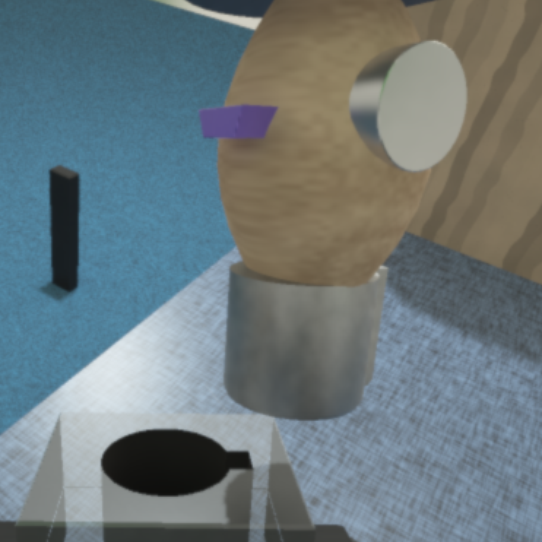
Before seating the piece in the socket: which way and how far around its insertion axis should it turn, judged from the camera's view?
clockwise 26°
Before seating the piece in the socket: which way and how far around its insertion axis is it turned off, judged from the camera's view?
counterclockwise 26°
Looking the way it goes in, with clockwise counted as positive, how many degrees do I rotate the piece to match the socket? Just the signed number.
+26
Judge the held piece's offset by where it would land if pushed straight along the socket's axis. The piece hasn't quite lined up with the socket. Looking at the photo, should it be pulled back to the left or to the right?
It should be pulled back to the left.
